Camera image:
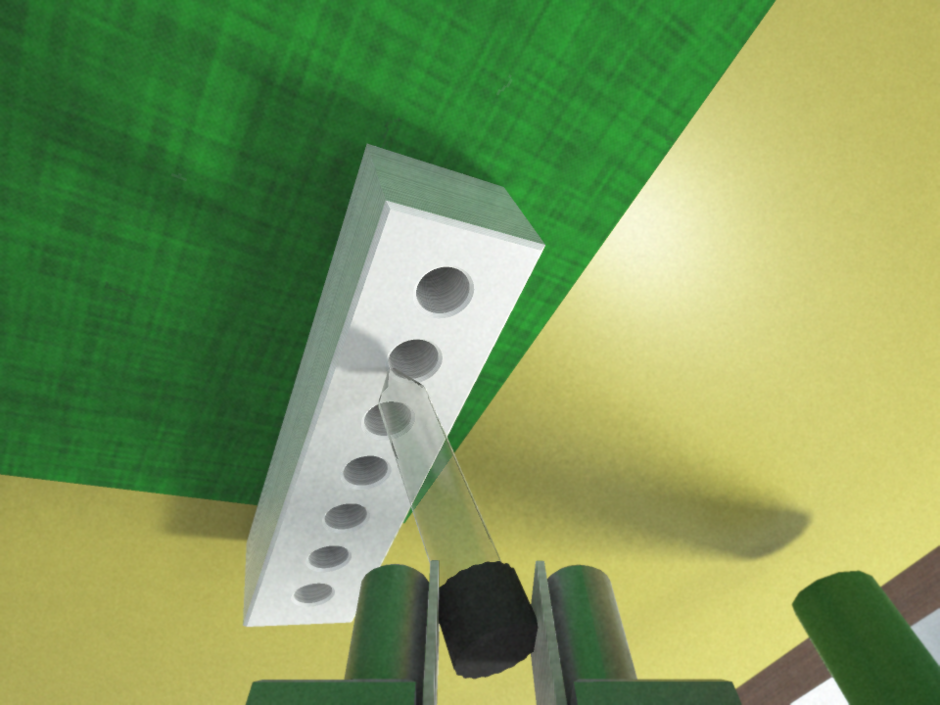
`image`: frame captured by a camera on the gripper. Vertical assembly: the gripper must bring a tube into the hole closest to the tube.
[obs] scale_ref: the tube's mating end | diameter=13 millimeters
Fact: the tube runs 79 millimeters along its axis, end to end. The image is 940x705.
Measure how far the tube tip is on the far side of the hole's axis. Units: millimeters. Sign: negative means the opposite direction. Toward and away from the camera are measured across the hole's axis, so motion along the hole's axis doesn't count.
0.9
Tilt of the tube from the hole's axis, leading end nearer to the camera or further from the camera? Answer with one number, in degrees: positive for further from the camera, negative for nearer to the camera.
1.6
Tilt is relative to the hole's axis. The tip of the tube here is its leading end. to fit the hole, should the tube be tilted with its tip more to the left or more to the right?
right
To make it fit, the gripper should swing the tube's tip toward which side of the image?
Right
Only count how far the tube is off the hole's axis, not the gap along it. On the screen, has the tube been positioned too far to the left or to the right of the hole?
It has been positioned too far to the left.
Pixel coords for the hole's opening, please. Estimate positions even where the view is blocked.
(414, 361)
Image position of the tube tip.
(392, 373)
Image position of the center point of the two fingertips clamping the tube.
(485, 596)
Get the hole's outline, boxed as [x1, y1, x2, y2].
[388, 341, 439, 381]
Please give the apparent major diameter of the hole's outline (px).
51 px
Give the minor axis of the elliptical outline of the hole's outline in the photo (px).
38 px
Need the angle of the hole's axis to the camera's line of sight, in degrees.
40.8°
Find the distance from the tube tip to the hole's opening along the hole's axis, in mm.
1.3 mm
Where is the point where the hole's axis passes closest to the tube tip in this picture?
(415, 364)
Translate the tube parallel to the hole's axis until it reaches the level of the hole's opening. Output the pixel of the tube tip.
(392, 369)
